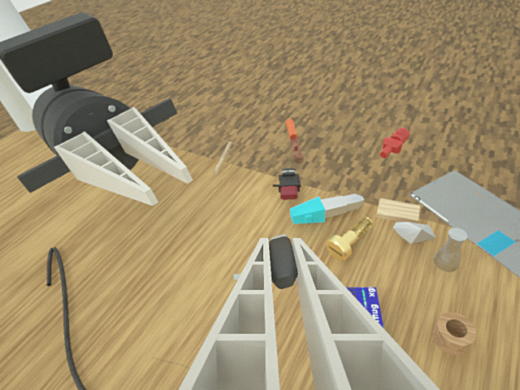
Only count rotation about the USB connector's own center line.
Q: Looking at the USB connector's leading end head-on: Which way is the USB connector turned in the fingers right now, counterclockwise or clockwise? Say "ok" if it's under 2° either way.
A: Clockwise
